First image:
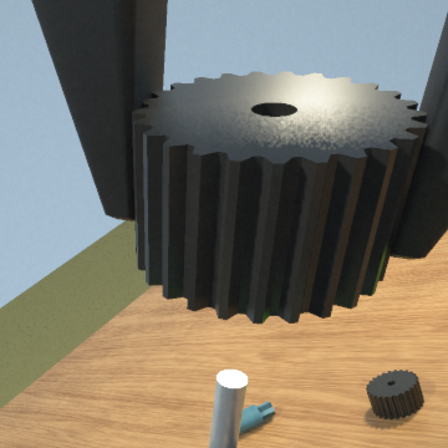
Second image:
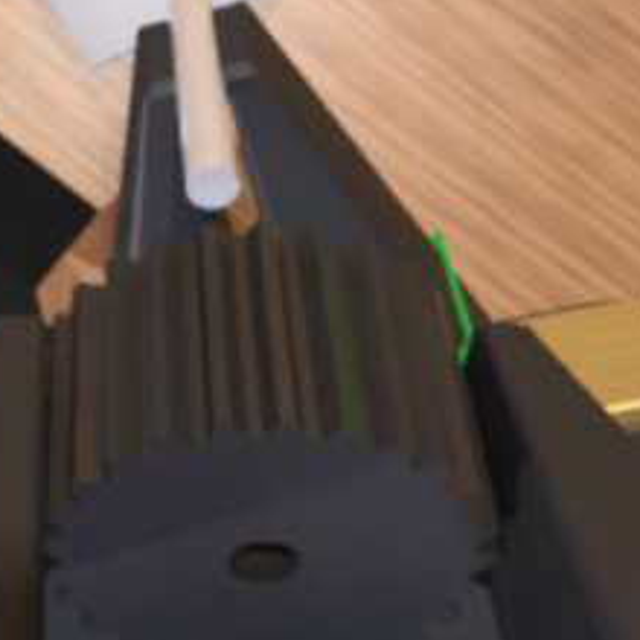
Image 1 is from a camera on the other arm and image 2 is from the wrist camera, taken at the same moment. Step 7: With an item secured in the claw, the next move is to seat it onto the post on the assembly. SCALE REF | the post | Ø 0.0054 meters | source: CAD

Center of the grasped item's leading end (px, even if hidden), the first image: [256, 254]
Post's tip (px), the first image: [232, 378]
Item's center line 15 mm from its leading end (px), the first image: [269, 151]
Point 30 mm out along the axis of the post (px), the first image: [256, 211]
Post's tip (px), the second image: [213, 188]
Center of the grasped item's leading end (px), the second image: [246, 362]
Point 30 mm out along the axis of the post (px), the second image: [241, 413]
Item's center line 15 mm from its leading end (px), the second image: [258, 505]
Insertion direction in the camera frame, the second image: [0.03, -0.63, 0.77]
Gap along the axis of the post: 23.8 mm
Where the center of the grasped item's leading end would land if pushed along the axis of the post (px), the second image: [223, 191]
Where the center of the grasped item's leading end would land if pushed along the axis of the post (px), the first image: [237, 381]
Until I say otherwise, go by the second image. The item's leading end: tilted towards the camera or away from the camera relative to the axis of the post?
Towards
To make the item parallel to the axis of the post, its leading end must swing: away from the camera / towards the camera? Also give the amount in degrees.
3° away
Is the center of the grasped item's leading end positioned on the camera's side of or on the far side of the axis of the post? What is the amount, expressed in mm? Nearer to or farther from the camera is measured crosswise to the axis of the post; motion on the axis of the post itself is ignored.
0.6 mm to the far side
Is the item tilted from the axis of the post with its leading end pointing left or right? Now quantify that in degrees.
2° right
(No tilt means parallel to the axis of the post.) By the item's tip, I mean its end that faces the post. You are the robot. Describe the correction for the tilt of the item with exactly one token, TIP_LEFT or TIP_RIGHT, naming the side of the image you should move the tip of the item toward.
TIP_LEFT
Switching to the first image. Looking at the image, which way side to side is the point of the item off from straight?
Right
